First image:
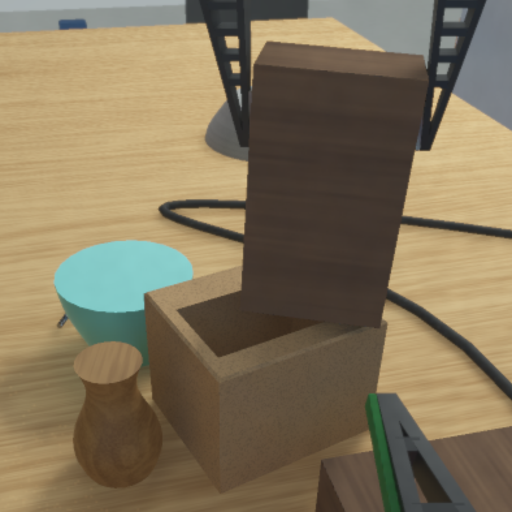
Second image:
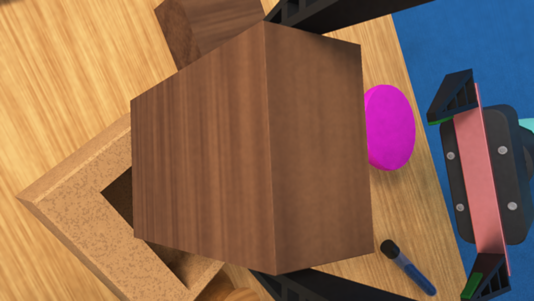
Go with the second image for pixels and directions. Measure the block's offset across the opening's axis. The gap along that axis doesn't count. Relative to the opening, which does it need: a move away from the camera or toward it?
away

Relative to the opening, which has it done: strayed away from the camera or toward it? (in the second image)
toward

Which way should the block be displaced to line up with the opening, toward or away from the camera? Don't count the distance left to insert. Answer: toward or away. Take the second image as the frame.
away

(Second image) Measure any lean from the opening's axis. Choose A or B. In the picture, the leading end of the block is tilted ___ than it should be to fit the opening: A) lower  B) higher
A

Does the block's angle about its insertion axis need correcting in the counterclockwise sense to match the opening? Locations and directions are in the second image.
Yes.

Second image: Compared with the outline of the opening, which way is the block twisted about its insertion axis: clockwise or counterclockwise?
It's twisted clockwise.

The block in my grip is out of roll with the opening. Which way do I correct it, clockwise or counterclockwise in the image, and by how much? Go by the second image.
Counterclockwise, by 39.2°.

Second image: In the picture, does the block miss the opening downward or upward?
It misses upward in the picture.

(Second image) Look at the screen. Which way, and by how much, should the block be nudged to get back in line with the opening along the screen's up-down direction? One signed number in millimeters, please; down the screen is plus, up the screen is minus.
+19 mm
